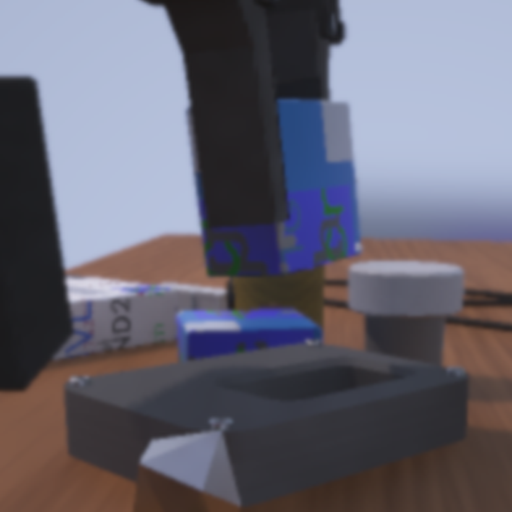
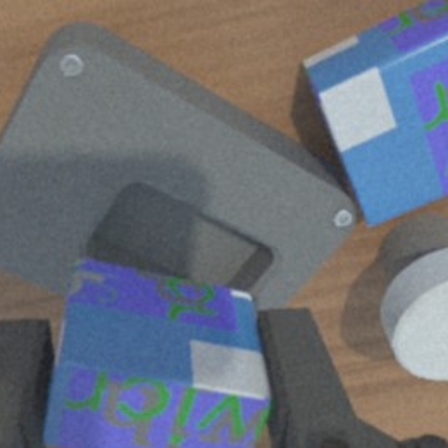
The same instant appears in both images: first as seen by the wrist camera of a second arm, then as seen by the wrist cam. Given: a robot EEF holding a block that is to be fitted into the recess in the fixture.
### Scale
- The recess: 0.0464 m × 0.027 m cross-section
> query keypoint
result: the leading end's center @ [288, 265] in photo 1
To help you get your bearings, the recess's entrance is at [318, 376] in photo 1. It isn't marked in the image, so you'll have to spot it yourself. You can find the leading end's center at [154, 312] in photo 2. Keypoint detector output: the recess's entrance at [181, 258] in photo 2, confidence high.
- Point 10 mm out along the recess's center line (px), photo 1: [318, 337]
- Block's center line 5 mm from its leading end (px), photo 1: [286, 243]
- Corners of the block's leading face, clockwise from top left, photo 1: [206, 277], [293, 256], [362, 253], [282, 275]
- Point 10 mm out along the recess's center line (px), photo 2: [184, 281]
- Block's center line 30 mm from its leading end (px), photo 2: [155, 400]
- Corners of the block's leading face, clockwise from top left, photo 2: [76, 258], [250, 293], [225, 361], [61, 331]
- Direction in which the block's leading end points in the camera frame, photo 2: [-0.03, -0.56, 0.83]
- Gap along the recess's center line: 28.3 mm
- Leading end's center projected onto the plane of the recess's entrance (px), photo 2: [151, 241]
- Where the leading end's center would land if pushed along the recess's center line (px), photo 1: [288, 381]
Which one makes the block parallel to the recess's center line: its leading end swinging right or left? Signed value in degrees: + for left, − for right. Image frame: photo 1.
6
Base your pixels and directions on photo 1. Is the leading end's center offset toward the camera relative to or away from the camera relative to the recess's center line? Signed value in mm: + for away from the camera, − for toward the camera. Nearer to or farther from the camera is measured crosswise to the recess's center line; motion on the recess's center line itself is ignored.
-6.1
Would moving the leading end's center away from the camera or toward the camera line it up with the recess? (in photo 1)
Away
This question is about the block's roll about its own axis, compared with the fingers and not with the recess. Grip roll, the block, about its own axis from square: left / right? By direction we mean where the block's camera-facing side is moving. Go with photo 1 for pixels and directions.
Left
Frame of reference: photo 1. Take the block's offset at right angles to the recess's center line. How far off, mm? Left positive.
7.3 mm
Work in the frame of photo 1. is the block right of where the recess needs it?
no
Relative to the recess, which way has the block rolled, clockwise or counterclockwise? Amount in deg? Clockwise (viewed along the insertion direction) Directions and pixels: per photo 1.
Counterclockwise, 18°
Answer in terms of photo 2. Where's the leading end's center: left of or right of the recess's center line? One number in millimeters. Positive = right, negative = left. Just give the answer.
-7.5
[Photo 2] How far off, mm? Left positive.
7.5 mm
